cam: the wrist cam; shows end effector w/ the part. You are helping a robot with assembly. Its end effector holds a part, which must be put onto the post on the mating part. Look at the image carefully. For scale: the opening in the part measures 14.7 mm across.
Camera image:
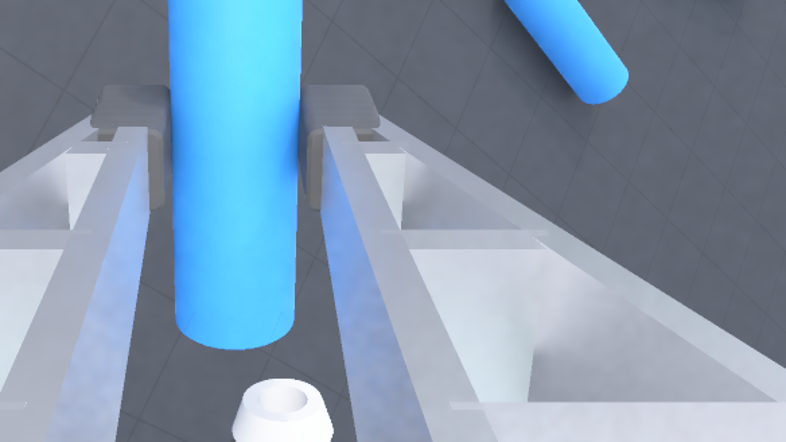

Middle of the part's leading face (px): x=234, y=317
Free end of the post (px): x=282, y=399
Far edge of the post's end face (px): x=281, y=378
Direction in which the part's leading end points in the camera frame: [0.00, 0.94, 0.35]
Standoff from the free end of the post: 10 mm
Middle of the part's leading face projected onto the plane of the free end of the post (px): x=236, y=382
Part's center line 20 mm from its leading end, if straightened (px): x=232, y=184
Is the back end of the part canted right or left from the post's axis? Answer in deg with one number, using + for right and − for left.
1
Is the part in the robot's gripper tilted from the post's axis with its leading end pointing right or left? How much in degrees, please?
1° left
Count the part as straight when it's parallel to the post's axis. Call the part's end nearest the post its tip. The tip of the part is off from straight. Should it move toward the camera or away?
toward
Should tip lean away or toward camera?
toward
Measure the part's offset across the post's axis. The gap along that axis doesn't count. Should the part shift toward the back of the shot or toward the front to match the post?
Toward the front
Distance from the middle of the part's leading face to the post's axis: 8 mm
